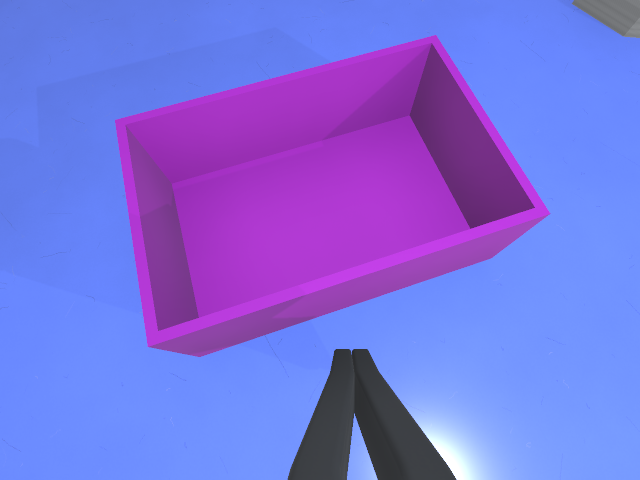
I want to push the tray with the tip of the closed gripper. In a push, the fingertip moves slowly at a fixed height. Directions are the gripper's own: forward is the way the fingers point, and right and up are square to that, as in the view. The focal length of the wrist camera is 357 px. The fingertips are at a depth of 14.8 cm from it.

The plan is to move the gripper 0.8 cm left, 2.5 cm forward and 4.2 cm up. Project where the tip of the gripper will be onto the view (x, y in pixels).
(330, 259)

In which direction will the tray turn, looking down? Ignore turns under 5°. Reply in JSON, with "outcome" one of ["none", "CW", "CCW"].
{"outcome": "none"}
